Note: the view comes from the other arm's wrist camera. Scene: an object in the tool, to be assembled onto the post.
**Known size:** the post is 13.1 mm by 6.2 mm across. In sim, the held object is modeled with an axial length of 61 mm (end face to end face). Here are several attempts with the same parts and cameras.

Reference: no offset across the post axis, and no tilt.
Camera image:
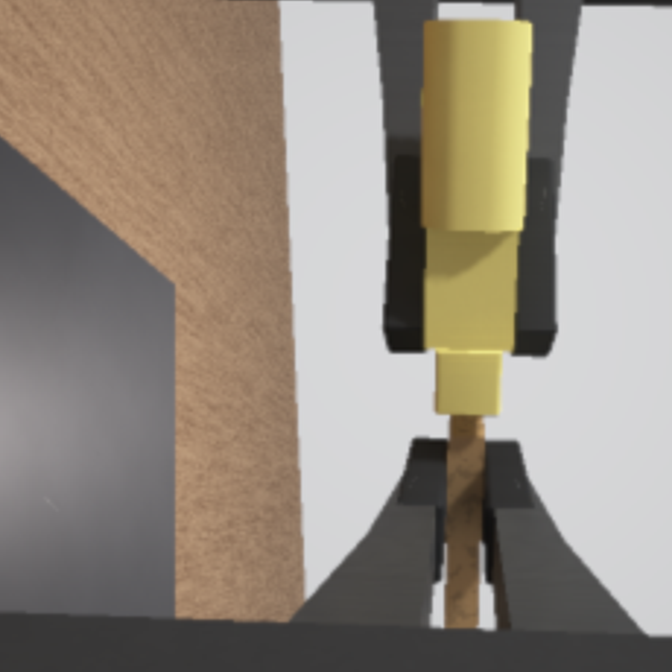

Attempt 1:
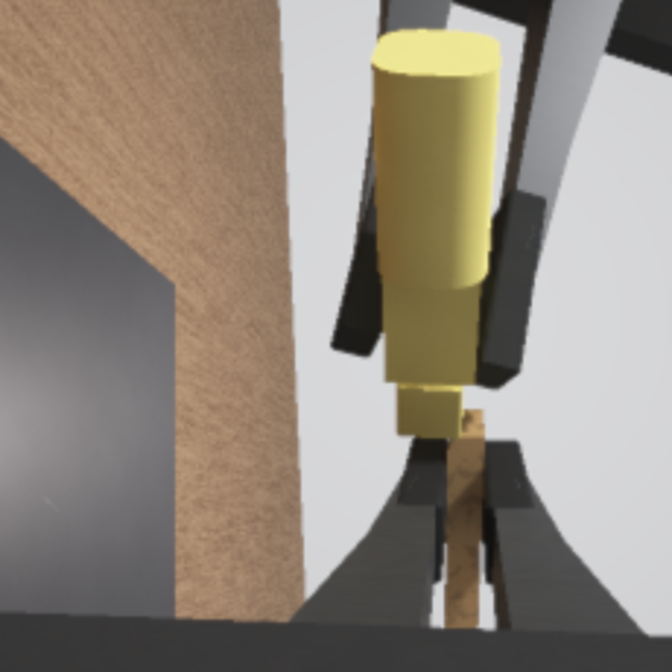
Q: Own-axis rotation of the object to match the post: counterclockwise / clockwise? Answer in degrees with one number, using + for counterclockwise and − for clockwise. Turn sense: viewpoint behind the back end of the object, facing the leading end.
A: 1

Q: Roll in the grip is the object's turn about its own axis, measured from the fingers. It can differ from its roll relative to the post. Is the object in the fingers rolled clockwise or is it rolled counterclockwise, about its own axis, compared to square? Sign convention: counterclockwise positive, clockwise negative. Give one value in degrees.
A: -2
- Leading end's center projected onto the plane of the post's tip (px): (431,421)

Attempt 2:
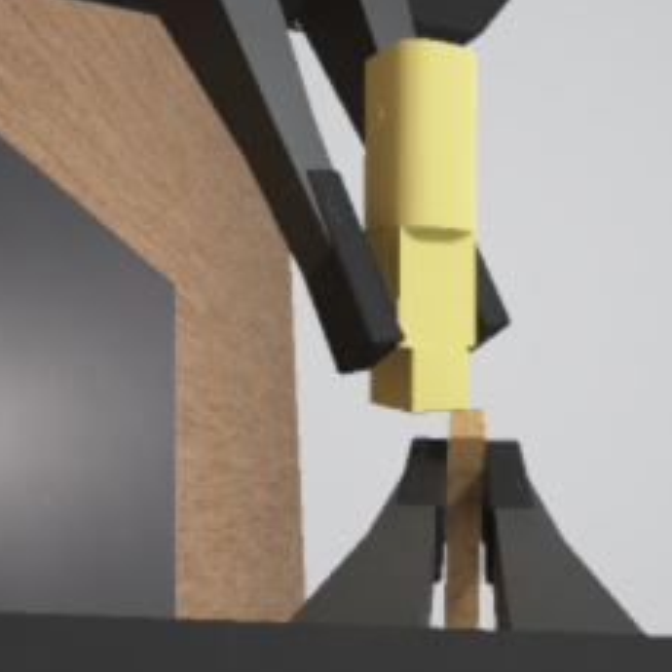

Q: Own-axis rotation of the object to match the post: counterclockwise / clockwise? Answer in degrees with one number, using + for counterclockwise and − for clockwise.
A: -31

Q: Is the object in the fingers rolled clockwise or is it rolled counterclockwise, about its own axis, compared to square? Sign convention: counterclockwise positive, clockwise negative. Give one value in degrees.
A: -12
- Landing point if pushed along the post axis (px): (416,420)

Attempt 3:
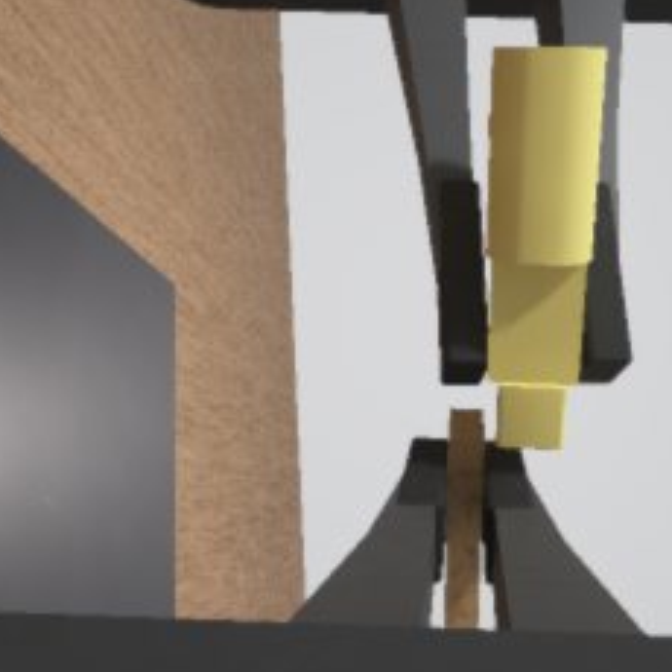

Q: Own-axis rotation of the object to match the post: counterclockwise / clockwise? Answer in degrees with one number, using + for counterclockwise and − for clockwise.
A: 3

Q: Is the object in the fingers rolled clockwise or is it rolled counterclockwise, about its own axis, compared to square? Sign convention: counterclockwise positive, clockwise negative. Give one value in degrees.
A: -10
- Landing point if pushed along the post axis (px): (527,432)

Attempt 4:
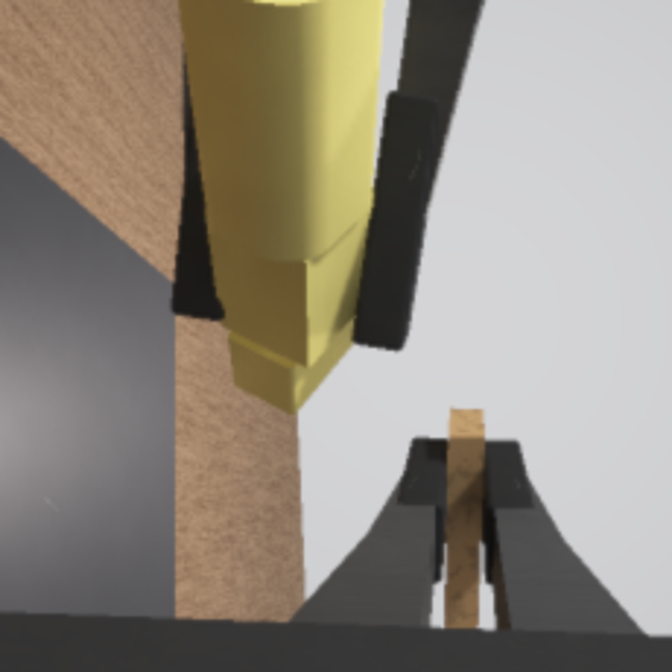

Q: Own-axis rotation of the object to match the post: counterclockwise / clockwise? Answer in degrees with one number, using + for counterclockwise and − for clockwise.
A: 23

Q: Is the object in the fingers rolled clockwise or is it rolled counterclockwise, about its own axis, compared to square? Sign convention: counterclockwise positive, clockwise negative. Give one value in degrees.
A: -20
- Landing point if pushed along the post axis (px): (300,454)

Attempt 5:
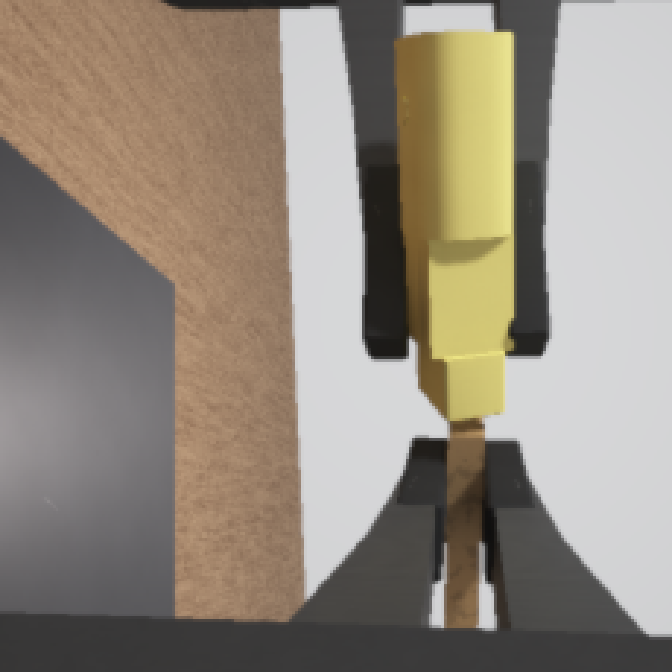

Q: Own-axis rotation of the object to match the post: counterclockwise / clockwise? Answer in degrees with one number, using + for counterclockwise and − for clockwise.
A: -20

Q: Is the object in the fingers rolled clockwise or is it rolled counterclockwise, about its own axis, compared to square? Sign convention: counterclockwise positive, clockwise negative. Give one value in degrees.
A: 18
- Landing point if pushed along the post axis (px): (459,417)

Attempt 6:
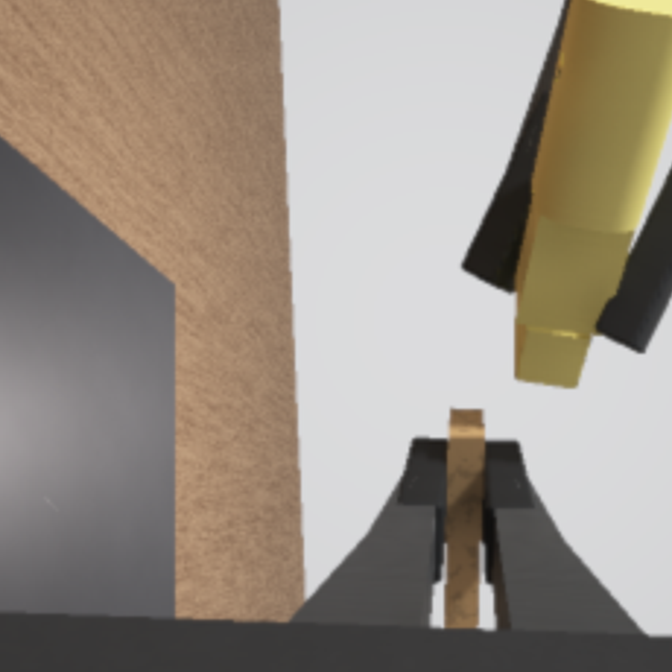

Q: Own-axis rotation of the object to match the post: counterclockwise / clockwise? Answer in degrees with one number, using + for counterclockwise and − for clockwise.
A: 1

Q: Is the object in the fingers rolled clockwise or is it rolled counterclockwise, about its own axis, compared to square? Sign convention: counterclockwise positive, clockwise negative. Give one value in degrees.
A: 30
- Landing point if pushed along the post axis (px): (540,414)

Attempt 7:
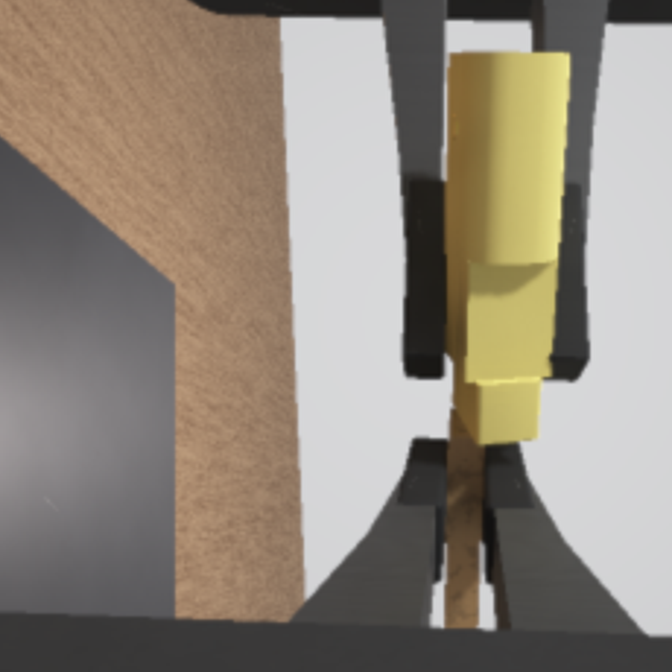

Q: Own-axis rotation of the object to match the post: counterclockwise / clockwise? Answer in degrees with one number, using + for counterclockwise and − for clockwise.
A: -15

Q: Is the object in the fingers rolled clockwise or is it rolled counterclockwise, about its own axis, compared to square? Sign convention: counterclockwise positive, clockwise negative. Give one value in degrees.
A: 14
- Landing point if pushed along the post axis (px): (492,424)
